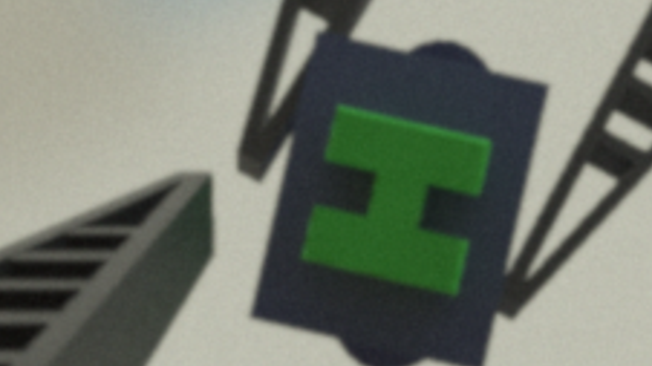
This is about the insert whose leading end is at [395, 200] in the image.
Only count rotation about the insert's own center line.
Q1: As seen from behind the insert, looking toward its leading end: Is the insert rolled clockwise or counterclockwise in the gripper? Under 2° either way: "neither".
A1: clockwise
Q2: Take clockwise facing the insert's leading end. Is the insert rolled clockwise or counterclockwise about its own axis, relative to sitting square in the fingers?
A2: counterclockwise
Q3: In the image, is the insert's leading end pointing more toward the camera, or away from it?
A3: toward
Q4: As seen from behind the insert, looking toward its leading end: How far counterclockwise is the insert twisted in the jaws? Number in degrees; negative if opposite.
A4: -15
